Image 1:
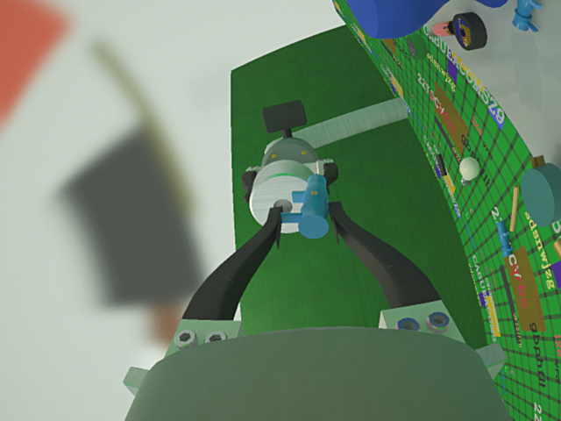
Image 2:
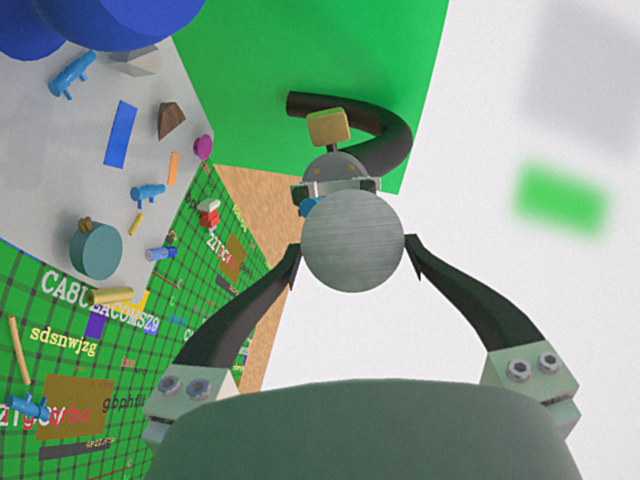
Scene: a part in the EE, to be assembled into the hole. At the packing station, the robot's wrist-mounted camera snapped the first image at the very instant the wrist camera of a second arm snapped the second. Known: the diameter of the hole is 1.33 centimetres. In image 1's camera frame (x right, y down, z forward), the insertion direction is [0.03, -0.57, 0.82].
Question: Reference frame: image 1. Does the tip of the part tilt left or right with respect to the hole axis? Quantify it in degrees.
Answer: Right, 7°
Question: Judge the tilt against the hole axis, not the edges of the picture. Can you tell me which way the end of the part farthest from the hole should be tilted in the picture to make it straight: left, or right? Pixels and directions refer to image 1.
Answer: Right
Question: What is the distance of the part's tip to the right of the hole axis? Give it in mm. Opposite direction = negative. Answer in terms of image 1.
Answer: +23.3
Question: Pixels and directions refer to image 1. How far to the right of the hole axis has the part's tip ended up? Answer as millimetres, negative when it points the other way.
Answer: +23.3
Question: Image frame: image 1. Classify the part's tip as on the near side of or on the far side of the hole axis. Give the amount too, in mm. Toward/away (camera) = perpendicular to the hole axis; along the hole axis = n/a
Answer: Near side, 19.5 mm
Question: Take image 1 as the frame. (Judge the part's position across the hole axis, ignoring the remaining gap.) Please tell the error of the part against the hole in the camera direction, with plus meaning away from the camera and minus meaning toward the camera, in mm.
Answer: -19.5 mm
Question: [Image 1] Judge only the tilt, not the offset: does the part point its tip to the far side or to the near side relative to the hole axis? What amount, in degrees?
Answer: 0°
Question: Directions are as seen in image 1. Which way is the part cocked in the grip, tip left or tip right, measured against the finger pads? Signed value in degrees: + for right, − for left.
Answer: +7
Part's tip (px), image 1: [316, 181]
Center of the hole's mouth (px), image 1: [282, 207]
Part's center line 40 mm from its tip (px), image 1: [313, 219]
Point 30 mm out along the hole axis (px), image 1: [281, 235]
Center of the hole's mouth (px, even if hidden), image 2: [356, 238]
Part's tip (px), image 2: [309, 208]
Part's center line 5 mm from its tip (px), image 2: [311, 208]
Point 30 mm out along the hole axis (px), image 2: [355, 234]
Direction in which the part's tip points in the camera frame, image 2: [-0.22, 0.10, -0.97]
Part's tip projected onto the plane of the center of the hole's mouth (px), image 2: [308, 208]
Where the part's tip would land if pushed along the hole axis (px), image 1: [316, 180]
